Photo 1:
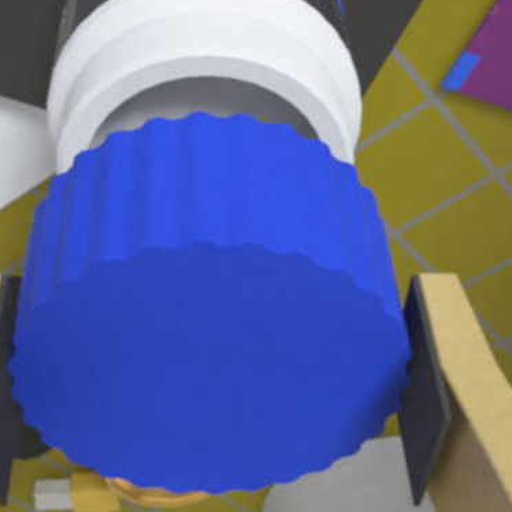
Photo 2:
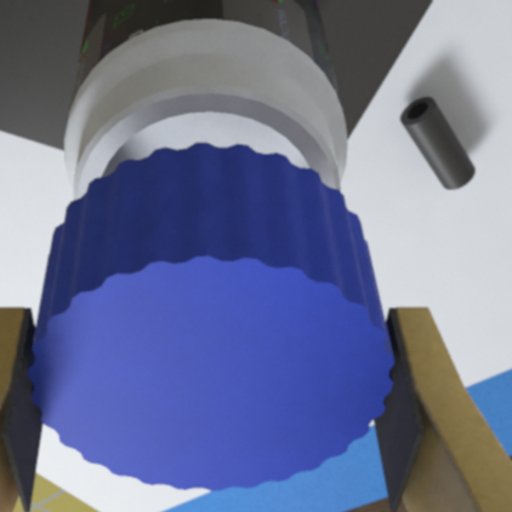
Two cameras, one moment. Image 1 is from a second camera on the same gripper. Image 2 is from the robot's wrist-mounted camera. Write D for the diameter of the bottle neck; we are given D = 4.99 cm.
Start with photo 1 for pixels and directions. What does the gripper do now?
It's lined up and straight, so slide it straight on.
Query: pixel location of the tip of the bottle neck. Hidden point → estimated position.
[205, 180]
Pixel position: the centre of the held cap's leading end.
[206, 259]
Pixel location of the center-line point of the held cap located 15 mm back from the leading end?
[208, 331]
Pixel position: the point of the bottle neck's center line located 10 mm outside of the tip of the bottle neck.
[205, 220]
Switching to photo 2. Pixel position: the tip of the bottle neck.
[206, 209]
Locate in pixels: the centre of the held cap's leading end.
[208, 278]
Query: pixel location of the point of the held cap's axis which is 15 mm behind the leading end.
[209, 342]
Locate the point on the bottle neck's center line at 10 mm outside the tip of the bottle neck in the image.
[207, 243]
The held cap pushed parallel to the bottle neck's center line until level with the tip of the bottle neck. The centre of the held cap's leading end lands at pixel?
[206, 209]
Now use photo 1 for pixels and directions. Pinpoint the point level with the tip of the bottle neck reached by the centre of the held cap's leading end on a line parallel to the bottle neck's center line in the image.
[205, 180]
